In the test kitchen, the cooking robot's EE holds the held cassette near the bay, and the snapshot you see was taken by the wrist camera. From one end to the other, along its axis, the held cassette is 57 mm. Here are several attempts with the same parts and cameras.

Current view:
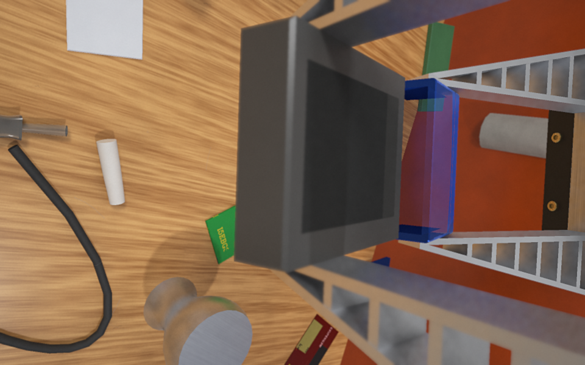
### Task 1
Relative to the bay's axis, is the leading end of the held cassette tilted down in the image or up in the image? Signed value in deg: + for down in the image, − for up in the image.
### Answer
0
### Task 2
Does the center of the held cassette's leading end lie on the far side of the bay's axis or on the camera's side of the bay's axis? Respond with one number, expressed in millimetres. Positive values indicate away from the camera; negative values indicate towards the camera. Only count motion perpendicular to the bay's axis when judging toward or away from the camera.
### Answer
0.0
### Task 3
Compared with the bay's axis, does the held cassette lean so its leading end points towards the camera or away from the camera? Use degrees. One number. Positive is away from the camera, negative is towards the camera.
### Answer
0
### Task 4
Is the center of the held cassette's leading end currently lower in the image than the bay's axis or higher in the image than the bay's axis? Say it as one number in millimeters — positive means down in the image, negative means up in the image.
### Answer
0.0
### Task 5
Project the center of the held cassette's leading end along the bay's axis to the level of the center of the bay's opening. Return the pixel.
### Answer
[402, 160]

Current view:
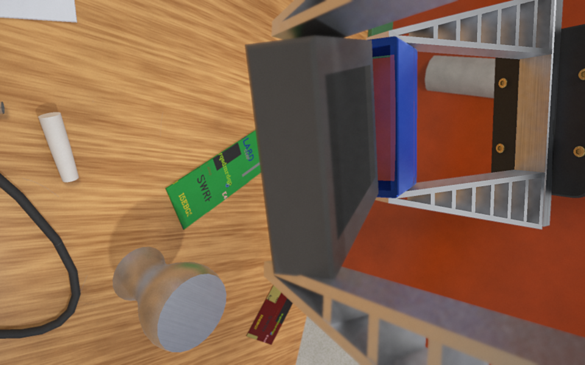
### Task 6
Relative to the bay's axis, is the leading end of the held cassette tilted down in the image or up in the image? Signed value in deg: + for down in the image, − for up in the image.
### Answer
-9
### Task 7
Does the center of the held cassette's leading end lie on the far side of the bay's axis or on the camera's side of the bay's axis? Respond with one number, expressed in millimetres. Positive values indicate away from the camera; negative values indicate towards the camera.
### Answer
-0.2
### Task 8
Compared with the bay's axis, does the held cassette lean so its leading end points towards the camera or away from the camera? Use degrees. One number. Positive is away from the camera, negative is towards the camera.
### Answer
7
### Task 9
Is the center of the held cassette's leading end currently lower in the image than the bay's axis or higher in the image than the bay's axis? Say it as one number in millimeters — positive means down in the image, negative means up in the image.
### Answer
0.0
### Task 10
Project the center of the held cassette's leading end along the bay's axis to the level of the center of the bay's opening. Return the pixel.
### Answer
[369, 120]

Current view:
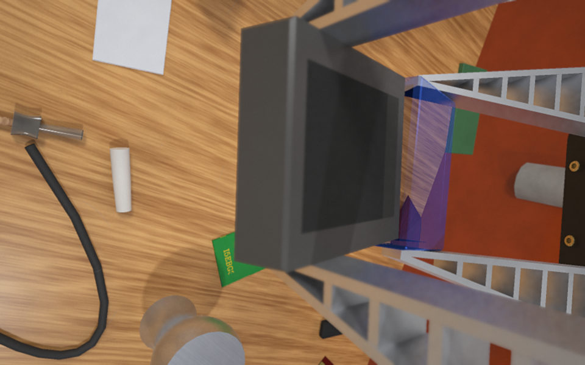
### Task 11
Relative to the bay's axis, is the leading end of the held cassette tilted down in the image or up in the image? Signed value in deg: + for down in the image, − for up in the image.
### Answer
-6
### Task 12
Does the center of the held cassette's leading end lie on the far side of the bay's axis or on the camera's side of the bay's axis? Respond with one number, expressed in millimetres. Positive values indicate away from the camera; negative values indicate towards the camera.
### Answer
-2.3
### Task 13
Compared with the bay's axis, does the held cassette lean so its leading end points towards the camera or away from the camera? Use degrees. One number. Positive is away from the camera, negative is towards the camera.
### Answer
8
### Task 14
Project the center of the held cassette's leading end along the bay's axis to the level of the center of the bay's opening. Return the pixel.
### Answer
[390, 161]

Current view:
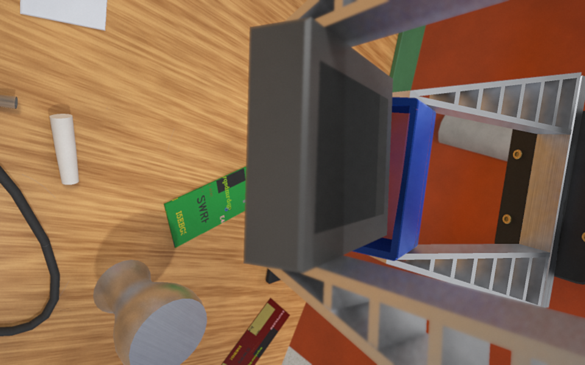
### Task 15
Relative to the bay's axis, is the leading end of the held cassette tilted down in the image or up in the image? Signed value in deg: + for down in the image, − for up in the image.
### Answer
0
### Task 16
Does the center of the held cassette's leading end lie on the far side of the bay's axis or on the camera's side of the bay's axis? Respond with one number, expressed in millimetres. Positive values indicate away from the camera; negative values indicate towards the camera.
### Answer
-0.9
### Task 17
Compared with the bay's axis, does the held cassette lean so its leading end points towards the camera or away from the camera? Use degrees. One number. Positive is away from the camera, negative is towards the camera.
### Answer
1
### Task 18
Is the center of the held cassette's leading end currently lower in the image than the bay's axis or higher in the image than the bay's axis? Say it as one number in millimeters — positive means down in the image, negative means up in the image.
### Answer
-6.3
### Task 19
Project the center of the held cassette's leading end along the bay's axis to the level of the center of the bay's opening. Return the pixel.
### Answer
[380, 158]
